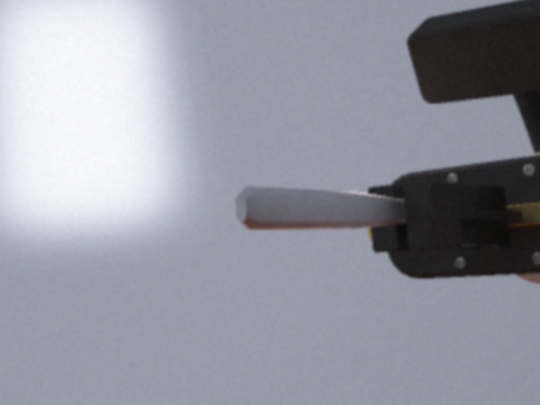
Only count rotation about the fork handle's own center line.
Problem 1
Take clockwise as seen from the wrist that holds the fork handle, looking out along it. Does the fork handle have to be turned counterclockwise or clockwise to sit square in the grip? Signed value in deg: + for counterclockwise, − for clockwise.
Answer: 0

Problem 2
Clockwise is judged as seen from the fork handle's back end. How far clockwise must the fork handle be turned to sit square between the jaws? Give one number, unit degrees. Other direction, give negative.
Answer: 0
